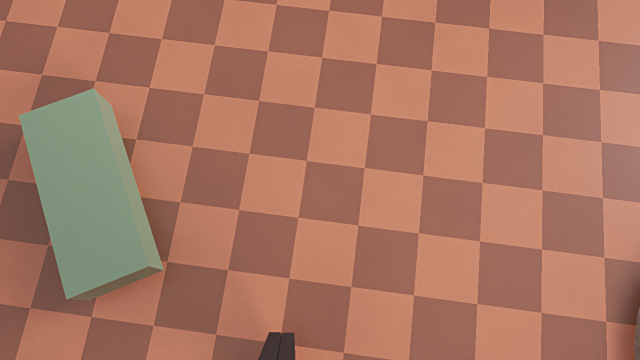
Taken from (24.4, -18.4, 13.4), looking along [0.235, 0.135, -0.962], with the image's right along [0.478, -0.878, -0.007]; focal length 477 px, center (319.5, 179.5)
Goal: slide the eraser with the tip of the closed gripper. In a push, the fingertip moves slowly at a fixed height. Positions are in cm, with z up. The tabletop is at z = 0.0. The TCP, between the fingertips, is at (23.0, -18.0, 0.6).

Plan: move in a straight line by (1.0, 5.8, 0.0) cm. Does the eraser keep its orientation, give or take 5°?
No

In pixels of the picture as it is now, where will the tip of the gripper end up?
(114, 213)
